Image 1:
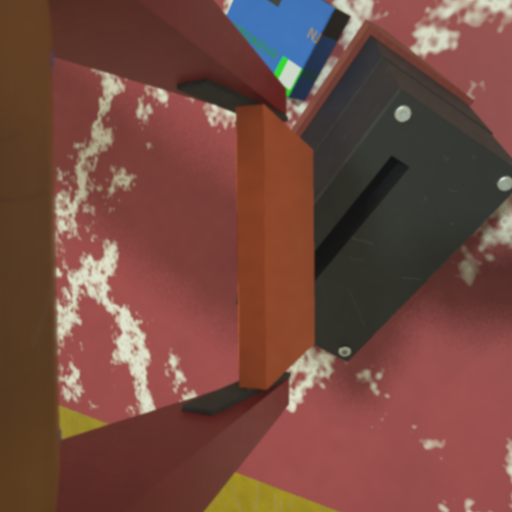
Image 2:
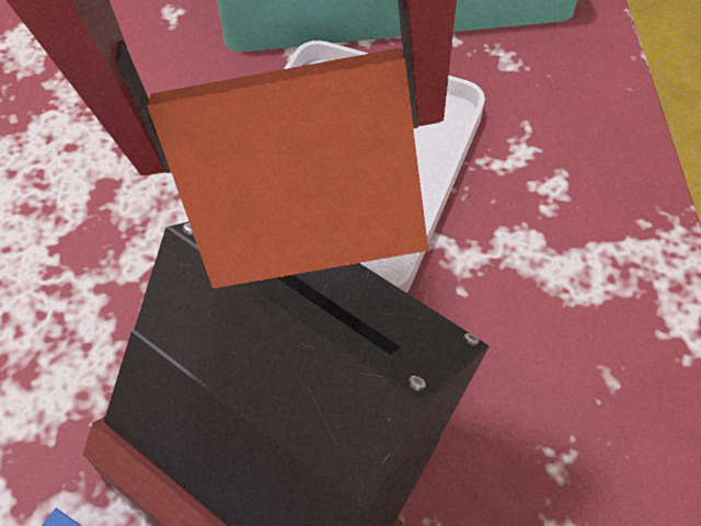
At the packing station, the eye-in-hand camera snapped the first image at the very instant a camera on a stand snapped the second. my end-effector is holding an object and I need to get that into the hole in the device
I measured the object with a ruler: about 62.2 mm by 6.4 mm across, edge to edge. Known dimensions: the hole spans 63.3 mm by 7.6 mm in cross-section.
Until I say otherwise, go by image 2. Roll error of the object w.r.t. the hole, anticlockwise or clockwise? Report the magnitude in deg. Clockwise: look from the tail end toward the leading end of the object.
anticlockwise, 38°
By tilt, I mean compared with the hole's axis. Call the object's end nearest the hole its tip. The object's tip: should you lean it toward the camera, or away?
toward
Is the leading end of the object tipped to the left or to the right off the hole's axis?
right
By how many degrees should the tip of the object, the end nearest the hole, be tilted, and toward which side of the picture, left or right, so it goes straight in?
27° to the left
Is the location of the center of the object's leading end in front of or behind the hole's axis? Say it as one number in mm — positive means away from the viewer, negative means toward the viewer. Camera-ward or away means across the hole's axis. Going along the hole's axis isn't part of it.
-14
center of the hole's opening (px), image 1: (342, 232)
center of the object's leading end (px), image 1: (304, 247)
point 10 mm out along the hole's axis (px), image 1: (344, 246)
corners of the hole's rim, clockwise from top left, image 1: (391, 155), (409, 167), (301, 296), (285, 287)
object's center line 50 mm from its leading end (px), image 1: (261, 247)
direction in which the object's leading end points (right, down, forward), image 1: [0.26, -0.02, 0.96]
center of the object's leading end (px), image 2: (319, 263)
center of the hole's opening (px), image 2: (313, 295)
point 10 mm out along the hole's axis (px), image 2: (324, 269)
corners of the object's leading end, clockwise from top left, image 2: (214, 274), (425, 237), (428, 251), (212, 288)
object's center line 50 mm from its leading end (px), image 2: (282, 108)
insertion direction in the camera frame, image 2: [-0.36, 0.83, 0.42]
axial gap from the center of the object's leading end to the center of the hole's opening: 18 mm
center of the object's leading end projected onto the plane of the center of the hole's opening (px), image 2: (298, 314)
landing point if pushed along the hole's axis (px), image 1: (303, 220)
